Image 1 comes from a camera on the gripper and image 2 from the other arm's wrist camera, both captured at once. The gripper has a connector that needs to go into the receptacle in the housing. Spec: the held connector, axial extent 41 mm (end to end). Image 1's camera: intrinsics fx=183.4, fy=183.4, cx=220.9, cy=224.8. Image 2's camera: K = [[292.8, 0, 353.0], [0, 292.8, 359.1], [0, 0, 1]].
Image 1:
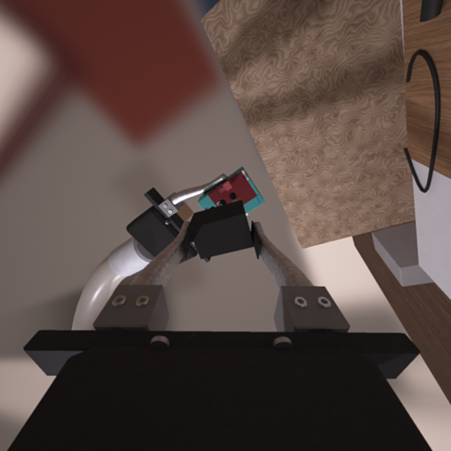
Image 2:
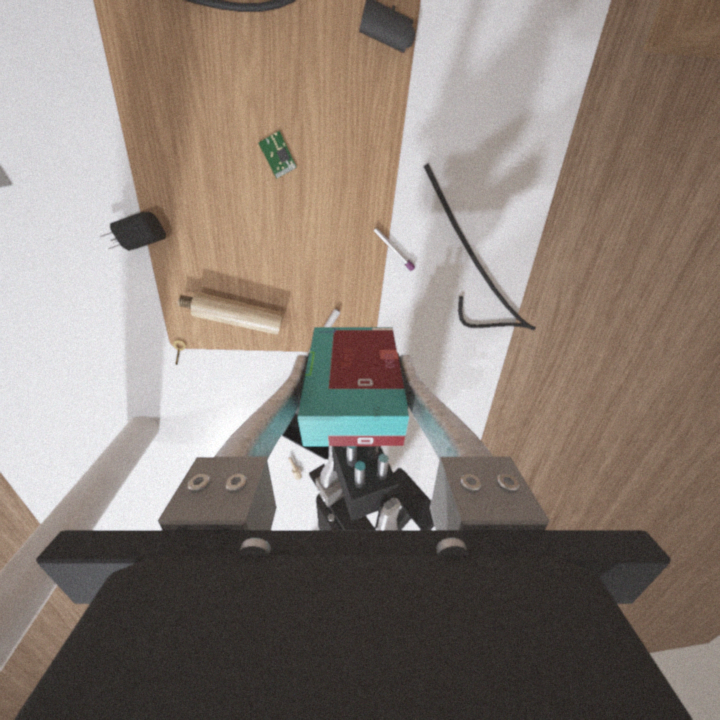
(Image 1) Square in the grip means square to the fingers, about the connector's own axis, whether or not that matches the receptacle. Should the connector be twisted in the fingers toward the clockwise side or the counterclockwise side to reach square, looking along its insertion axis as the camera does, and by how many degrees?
the clockwise side, 17 degrees
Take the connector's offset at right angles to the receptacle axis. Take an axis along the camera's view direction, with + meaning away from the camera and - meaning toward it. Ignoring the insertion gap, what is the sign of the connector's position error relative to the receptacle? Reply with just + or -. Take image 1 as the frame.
-
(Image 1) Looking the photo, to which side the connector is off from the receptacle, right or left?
Left
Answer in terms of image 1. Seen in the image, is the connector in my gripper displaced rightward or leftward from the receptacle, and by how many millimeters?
Leftward, 3.1 mm
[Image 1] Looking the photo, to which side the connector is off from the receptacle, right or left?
Left
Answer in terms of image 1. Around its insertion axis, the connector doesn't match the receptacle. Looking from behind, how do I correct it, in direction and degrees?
Counter-clockwise by 19°
